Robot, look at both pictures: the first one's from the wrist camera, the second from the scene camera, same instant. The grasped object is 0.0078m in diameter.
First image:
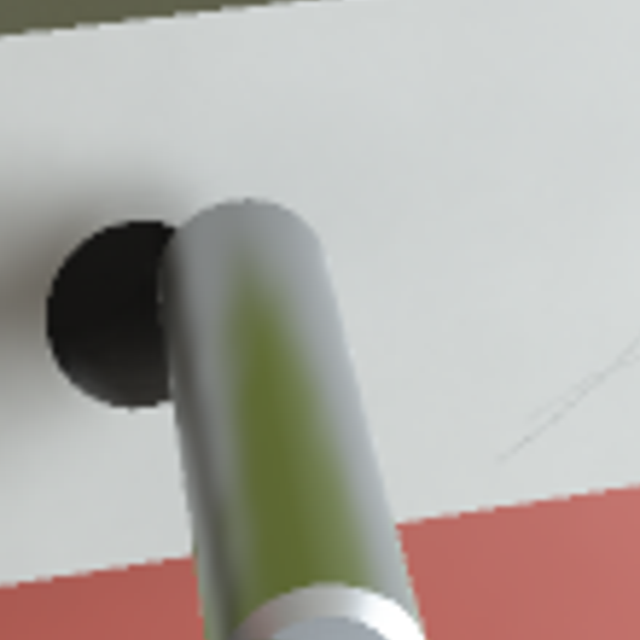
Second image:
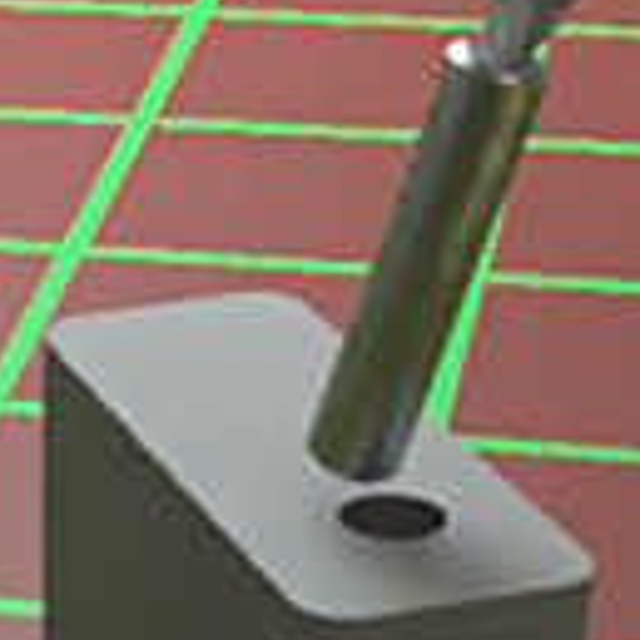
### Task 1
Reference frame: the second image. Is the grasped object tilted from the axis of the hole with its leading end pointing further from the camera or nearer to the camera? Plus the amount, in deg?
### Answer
Further, 1°
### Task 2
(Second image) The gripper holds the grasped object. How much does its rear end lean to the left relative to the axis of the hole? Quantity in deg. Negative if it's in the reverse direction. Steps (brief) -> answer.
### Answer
Leading end at (349, 463)
30 mm back along its center line: (477, 124)
If it were straight, that would be at (368, 103)
The difference has a component of 110.5 px to the right
At about 13.45 px/mm, that's 110.5 / 13.45 = 8.2 mm
Its rear end leans asin(8.2 / 30) = 16° that way, so its leading end points to the left
Answer: -16
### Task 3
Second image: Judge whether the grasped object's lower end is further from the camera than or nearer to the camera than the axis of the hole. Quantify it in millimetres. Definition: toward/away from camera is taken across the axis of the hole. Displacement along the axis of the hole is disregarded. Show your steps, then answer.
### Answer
The second image: leading end at (349, 463), hole at (392, 516)
The first image: leading end at (241, 272), hole at (138, 314)
Let g be the gap along the axis, d the offset away from the second image's camera, and s the offset to the right in the second image
s ≈ -3.6 mm
In the second image it looks 4.1 mm out along the axis: 0.9 g + 0.43 d = 4.1
In the first image it looks 2.0 mm out along the axis: 0.25 g + 0.87 d + 0.43 s = 2.0
Solving: g = 3.0 mm, d = 3.2 mm
Answer: Further, 3.2 mm
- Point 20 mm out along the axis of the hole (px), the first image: (226, 405)
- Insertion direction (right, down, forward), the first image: [-0.24, 0.02, 0.97]
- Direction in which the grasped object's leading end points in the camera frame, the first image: [-0.11, -0.23, 0.97]
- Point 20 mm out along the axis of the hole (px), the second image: (406, 281)
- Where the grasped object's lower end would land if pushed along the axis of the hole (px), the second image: (347, 497)
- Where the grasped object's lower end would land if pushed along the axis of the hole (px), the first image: (227, 261)
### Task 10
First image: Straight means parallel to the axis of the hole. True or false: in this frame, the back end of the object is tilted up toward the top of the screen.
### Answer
False
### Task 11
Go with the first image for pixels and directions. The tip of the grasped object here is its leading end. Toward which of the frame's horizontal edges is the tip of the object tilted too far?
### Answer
Toward the top edge
